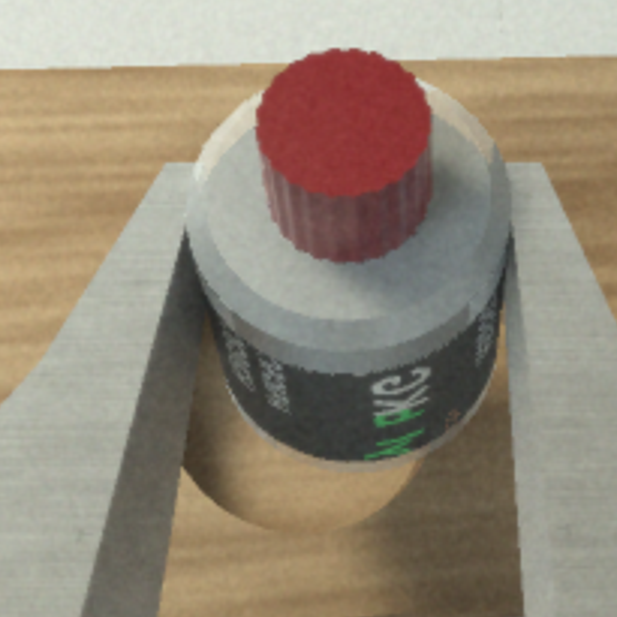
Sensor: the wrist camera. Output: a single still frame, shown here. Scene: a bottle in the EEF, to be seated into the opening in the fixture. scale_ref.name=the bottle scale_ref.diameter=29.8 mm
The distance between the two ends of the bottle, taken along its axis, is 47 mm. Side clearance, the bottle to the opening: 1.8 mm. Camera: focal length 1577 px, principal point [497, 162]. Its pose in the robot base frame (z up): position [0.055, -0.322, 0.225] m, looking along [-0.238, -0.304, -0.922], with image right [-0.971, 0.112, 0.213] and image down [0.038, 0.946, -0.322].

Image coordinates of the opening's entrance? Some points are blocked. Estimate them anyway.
[304, 392]

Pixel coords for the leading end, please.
[360, 349]

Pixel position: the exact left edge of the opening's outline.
[163, 386]

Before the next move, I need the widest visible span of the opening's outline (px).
277

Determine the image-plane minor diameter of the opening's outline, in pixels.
272

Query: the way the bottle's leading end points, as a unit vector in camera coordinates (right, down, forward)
[-0.04, 0.51, 0.86]

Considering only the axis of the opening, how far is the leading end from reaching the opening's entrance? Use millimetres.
Hard to tell from nearly end-on: probably 16 to 37 mm. A look from the side would settle it.

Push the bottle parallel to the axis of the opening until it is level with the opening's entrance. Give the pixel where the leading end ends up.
[338, 384]

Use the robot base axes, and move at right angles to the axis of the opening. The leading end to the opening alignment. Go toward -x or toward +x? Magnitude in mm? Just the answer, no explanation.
4.2 mm +x

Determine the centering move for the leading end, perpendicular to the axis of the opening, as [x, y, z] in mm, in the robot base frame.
[4.2, 0.7, 0.0]

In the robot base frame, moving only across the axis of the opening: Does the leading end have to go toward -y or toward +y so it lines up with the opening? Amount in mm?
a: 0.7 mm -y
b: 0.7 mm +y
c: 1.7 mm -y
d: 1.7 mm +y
b

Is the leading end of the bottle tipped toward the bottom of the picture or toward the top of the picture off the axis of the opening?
down

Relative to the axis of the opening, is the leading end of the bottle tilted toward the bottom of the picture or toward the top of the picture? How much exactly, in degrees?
12° down

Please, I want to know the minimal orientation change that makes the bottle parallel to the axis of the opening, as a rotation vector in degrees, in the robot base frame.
[-13, -8, 0]

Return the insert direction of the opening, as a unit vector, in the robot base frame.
[0.00, 0.00, -1.00]

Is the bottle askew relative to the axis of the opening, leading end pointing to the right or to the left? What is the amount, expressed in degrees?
10° right
